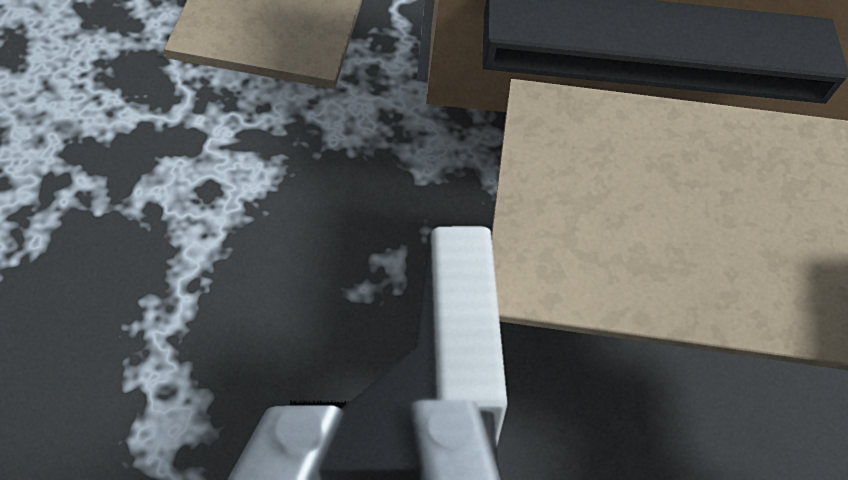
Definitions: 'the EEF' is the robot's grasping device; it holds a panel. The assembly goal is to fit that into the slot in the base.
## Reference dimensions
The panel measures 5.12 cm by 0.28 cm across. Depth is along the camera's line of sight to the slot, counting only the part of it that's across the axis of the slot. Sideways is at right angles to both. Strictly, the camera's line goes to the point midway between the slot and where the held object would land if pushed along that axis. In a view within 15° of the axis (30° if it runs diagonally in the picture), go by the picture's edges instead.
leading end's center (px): (676, 103)
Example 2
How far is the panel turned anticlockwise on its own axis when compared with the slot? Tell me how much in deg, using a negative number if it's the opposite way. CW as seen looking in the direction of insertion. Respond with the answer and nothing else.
3
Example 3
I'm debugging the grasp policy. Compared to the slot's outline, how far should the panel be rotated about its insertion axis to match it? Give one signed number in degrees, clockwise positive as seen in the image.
3°
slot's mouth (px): (663, 73)
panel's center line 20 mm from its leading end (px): (674, 221)
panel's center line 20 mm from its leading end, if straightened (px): (691, 213)
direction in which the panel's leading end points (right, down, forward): [0.14, -0.91, 0.39]
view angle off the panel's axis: 56 degrees
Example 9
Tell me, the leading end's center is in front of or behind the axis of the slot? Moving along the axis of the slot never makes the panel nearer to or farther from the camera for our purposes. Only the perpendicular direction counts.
behind
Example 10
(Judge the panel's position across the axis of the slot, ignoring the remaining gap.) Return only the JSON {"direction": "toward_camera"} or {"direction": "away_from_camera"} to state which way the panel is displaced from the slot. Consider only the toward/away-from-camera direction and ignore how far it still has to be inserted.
{"direction": "away_from_camera"}
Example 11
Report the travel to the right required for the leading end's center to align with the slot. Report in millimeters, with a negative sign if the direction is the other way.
-1.3
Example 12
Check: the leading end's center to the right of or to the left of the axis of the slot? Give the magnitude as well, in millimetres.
1.3 mm right
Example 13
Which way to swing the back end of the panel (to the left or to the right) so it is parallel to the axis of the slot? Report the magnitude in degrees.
7 degrees right
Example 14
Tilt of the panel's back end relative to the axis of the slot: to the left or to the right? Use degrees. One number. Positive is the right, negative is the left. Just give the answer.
-7
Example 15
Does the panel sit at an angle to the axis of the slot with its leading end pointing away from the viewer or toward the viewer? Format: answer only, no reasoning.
toward
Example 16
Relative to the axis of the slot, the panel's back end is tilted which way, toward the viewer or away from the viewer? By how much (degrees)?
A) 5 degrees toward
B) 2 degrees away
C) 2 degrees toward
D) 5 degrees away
D
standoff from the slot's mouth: 4.0 mm
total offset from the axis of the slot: 3.1 mm
